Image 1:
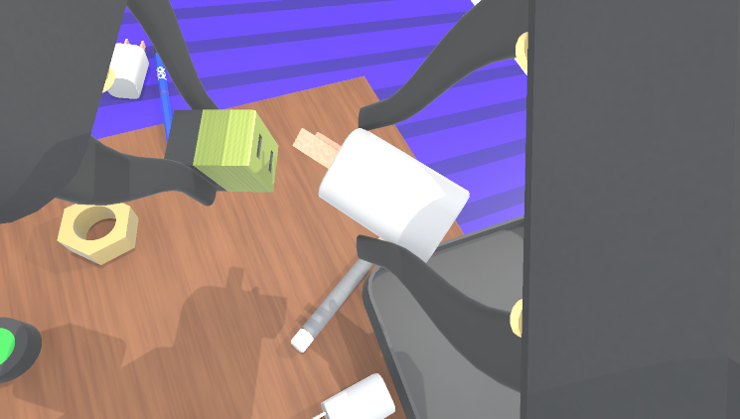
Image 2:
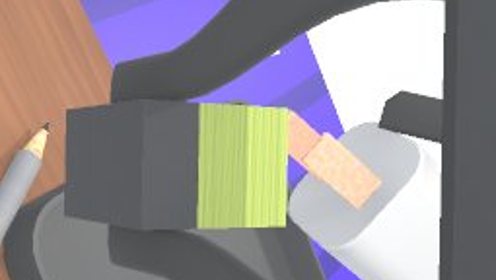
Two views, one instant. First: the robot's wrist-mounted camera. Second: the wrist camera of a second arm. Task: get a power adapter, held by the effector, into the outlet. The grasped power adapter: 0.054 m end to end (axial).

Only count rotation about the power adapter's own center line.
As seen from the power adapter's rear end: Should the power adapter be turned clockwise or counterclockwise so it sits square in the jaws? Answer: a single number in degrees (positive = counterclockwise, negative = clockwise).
-3
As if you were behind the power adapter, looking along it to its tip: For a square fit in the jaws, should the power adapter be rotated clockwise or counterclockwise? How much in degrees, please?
3° clockwise
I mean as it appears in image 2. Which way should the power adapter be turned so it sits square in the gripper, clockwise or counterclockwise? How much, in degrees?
3° counterclockwise
